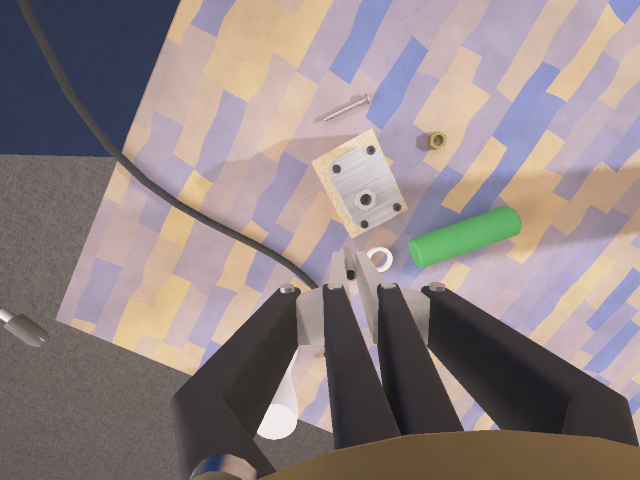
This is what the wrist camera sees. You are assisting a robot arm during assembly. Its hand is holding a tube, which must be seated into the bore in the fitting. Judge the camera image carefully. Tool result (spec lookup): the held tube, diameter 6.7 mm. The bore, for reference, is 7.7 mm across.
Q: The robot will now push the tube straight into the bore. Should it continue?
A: No. Tilt the tube's tail end 5.0° right and 4.1° down in the image, pivoting on its tip. Move the tube 14 mm right and 32 mm up in the image. Then push it straight in.
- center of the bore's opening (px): (365, 199)
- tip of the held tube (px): (345, 252)
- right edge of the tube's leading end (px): (350, 252)
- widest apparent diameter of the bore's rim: 12 px
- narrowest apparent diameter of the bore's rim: 11 px
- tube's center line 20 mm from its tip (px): (347, 260)
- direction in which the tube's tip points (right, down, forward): [0.03, -0.19, 0.98]
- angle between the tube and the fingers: 0.0°

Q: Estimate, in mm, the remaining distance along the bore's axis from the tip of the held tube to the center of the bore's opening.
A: Hard to tell when looking along the axis: roughly 0 to 18 mm. A look from the side would settle it.
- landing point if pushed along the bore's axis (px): (343, 247)
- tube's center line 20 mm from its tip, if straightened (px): (350, 262)
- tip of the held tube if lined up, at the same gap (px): (369, 202)
